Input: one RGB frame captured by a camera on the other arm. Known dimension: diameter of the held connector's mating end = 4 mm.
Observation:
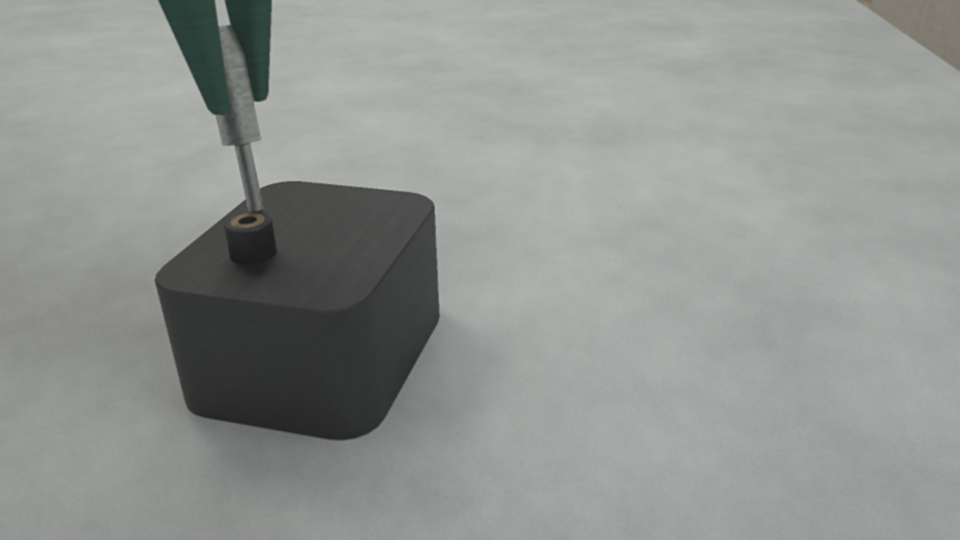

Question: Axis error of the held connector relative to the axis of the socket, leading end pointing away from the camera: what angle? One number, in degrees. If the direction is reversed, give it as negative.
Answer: -14

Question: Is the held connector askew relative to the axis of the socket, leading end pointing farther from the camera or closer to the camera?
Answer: closer

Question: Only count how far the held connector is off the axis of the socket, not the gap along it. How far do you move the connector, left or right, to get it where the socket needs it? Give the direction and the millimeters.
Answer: 2.5 mm left

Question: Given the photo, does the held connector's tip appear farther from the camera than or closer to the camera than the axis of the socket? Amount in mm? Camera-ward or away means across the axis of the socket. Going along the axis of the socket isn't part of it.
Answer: farther, 3.5 mm

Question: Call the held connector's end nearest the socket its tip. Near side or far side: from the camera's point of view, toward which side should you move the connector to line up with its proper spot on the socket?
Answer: Near side

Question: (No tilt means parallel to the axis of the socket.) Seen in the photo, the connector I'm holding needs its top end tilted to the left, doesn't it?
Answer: No

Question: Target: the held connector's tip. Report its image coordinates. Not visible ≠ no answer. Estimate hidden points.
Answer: (256, 211)

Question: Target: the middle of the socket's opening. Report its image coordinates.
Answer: (247, 220)

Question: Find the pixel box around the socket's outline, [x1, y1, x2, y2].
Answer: [238, 216, 257, 224]

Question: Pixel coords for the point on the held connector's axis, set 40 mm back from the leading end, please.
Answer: (222, 52)

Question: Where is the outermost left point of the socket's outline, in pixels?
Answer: (238, 221)

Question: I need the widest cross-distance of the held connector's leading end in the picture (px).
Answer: 11 px

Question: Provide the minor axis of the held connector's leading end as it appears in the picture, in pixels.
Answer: 2 px

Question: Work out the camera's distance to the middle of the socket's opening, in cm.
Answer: 21.1 cm

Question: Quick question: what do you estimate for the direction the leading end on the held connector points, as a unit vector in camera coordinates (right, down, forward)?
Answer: [0.12, 0.95, 0.29]

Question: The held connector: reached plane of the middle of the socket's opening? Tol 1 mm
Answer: yes

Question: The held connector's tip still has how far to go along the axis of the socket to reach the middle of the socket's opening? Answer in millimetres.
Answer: 0.4 mm

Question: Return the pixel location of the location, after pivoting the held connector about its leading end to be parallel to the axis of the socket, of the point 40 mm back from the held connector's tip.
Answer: (230, 56)

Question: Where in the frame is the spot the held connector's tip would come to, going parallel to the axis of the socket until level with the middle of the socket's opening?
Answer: (256, 213)

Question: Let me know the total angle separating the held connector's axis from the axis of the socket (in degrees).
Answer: 14 degrees
